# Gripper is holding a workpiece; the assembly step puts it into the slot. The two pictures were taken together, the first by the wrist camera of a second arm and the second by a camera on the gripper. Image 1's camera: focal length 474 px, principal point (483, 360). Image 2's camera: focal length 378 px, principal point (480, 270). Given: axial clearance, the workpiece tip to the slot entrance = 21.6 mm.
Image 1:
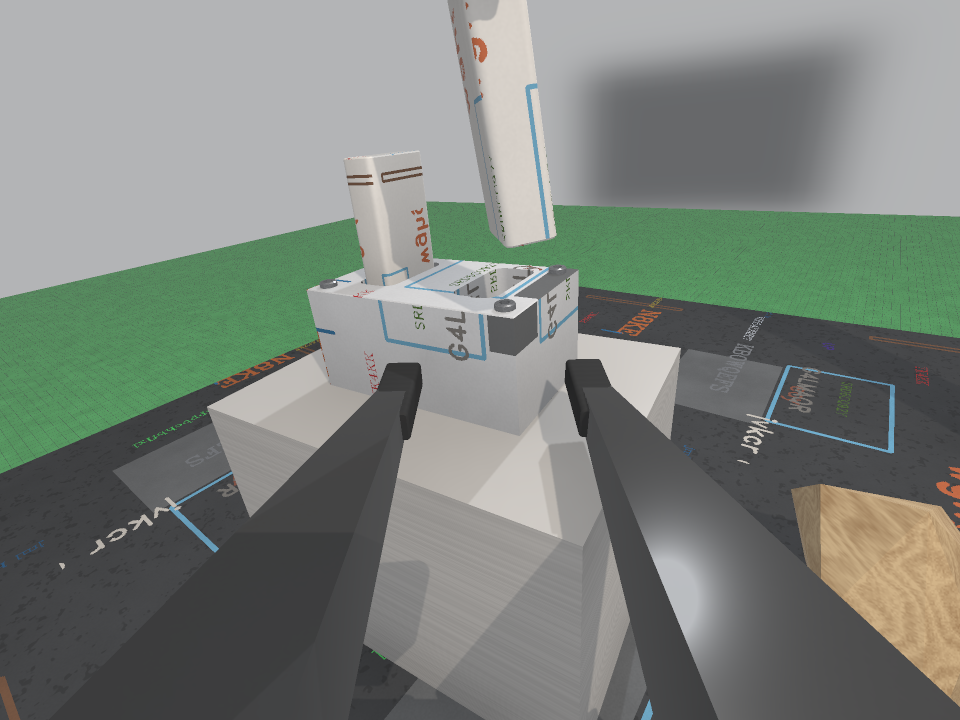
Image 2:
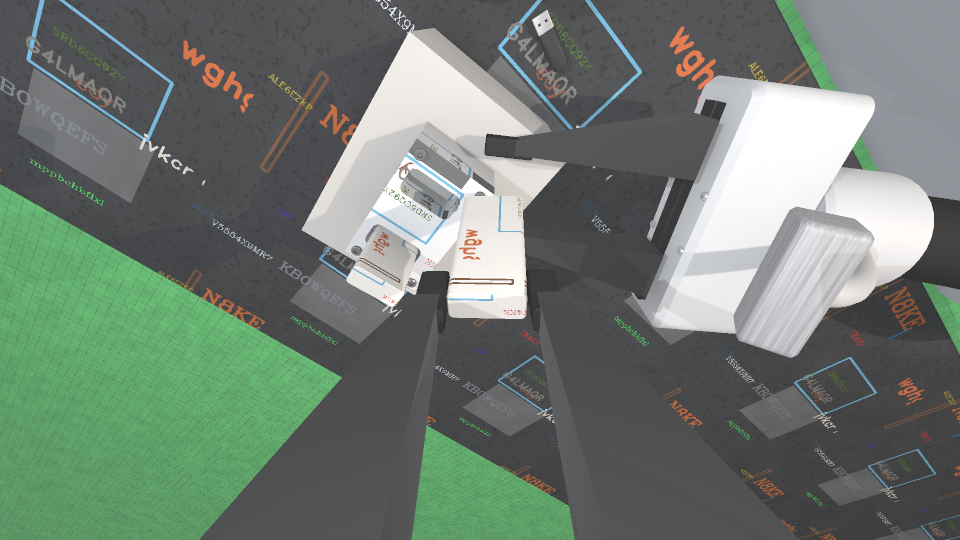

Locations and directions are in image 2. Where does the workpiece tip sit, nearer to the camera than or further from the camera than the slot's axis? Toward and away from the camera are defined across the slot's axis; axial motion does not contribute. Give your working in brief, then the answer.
Image 2: leading end at (493, 206), slot at (430, 195)
Image 1: leading end at (520, 234), slot at (495, 281)
Let g be the gap along the axis, d the offset away from image 2's camera, and s the offset to the right in image 2
s ≈ 32.4 mm
In image 2 it looks -5.8 mm out along the axis: 0.41 g + 0.9 d - 0.17 s = -5.8
In image 1 it looks 11.2 mm out along the axis: 0.96 g + 0.03 d - 0.29 s = 11.2
Solving: g = 21.8 mm, d = -10.2 mm
Answer: nearer
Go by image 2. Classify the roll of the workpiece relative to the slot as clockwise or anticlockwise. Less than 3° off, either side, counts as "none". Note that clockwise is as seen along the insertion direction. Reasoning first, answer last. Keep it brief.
Across its leading end, its midline runs from (465, 206) to (521, 206)
Matched to the slot, that would run from (470, 191) to (514, 221)
So it's rolled about 38° anticlockwise
Answer: anticlockwise
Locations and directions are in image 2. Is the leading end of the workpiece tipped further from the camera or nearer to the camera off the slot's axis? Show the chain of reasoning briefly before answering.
If it were straight, the workpiece would be seen about 24° from end-on
It's seen about 30° from end-on
Its back end leans 30 - 24 = 6° further from the camera, so its leading end points nearer to the camera
Answer: nearer
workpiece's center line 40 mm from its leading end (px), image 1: (490, 47)
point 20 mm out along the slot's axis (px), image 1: (491, 220)
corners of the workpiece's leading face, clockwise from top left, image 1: (490, 231), (530, 222), (556, 238), (508, 248)
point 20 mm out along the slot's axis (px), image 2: (424, 210)
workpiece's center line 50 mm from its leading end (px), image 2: (488, 273)
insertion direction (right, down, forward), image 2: [0.03, -0.55, 0.83]
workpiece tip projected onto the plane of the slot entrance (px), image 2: (493, 189)
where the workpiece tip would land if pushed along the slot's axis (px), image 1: (523, 315)
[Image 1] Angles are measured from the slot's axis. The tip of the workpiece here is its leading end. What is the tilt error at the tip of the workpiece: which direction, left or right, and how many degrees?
Right, 7°
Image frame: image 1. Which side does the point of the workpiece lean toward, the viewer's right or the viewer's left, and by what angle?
The viewer's right, 7°
